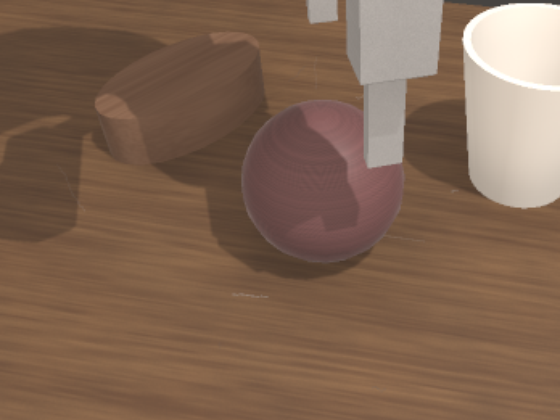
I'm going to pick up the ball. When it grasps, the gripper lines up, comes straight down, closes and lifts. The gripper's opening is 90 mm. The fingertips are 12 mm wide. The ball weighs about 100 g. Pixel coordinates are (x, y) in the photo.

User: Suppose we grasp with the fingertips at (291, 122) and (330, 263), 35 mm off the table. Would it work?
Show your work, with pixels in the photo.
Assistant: Way in: clear.
The fingers overlap it by 34 mm from their tips.
Width at the pads: 68 mm
Once gripped, the pads press on it head-on.
Weight: about 100 g
Center of mass: (323, 181), 7 mm horizontally from the middle of where it's gripped
The pads can hold that.
Answer: Yes
